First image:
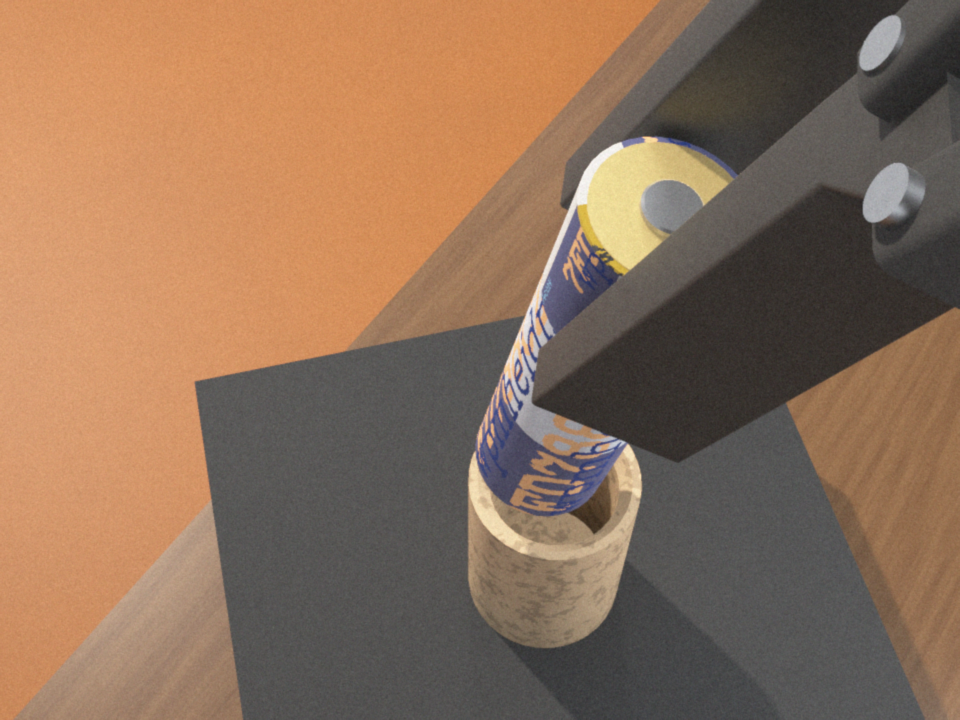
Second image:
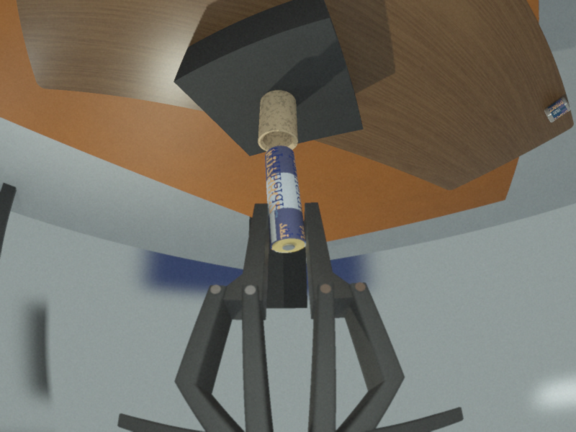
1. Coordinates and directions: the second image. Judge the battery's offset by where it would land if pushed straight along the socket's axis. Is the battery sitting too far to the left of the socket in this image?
No
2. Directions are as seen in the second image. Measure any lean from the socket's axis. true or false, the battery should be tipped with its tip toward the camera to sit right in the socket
true
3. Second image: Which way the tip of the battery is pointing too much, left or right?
It points too much to the left.
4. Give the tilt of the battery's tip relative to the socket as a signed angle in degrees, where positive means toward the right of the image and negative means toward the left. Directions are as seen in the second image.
-4°
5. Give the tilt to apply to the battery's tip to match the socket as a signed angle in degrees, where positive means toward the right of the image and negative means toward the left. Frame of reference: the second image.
+4°
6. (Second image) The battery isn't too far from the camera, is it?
Yes, it is.
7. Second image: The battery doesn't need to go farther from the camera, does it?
No, it doesn't.
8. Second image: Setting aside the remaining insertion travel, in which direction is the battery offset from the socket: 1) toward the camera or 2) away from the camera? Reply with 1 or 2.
2
